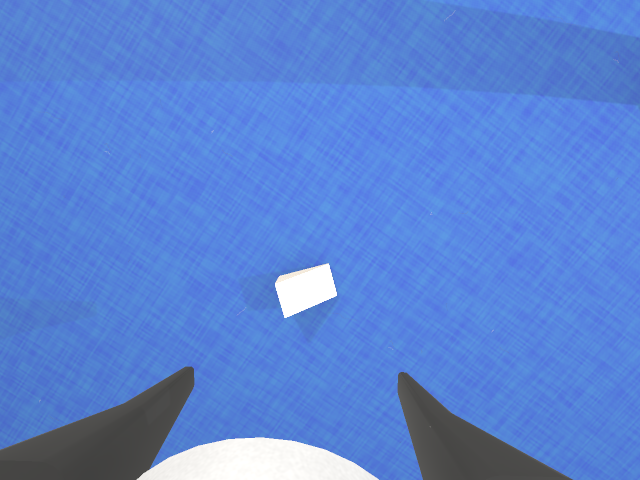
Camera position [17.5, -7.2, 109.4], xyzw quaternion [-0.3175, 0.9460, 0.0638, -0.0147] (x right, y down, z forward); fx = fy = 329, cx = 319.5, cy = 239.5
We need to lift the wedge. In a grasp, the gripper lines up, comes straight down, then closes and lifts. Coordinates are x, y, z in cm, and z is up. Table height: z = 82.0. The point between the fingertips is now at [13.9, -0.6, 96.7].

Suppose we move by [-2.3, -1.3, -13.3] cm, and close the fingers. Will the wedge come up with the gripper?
No

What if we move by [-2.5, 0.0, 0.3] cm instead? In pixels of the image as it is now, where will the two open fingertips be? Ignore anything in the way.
[241, 416] and [448, 422]

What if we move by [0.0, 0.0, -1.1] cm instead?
[203, 364] and [392, 369]

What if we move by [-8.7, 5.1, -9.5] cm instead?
[303, 426] and [418, 429]

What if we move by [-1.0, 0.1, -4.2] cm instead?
[239, 347] and [394, 351]
